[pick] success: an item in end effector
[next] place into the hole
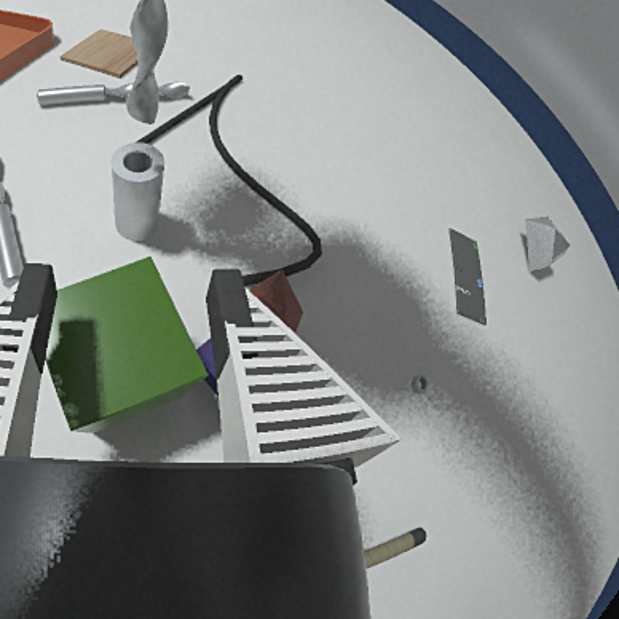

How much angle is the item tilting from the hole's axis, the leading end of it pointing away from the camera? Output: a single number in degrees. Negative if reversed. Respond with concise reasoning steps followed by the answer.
Leading end at (141, 117)
30 mm back along its center line: (147, 46)
If it were straight, that would be at (142, 49)
The difference has a component of 4.1 px farther from the camera
At about 1.44 px/mm, that's 4.1 / 1.44 = 2.8 mm
Its rear end leans asin(2.8 / 30) = 5° that way, so its leading end points closer to the camera
So: -5

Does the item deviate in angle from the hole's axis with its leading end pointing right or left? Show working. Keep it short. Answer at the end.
Leading end at (141, 117)
30 mm back along its center line: (147, 46)
If it were straight, that would be at (142, 49)
The difference has a component of 4.7 px right
At about 3.06 px/mm, that's 4.7 / 3.06 = 1.5 mm
Its rear end leans asin(1.5 / 30) = 3° that way, so its leading end points left
So: left

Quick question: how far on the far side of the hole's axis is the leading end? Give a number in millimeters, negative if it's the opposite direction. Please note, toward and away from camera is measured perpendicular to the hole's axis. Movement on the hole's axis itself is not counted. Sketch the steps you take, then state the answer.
Leading end at (141, 117), hole at (137, 161)
Gap along the axis ≈ 27.0 mm
Pushed straight in, it lands at (139, 164)
Its miss has a component of 2.9 px closer to the camera
Scale that way ≈ 1.67 px/mm
Offset = 2.9 / 1.67 = 1.7 mm
So: -1.7

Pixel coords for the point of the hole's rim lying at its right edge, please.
(152, 161)

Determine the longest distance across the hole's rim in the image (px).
28 px

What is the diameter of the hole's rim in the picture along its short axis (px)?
20 px

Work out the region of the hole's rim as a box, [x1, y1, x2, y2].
[123, 151, 152, 171]
